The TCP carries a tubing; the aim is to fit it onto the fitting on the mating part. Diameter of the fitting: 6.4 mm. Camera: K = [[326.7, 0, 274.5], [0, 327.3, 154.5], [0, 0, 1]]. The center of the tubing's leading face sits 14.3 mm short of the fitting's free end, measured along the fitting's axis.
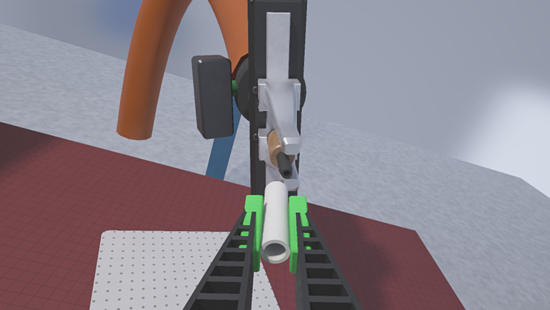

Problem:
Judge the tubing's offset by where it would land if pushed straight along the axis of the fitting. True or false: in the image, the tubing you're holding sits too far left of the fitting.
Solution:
True
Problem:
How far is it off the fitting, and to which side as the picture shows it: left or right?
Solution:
5.8 mm to the left
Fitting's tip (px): x=286, y=173
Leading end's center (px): x=276, y=190
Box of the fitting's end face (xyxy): [281, 168, 292, 178]
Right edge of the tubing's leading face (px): x=287, y=189
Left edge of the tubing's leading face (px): x=265, y=192
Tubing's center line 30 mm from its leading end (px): x=275, y=238
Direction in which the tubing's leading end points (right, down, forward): [0.01, -0.41, 0.91]
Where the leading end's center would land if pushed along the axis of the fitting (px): x=273, y=174
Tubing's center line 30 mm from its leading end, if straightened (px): x=284, y=237
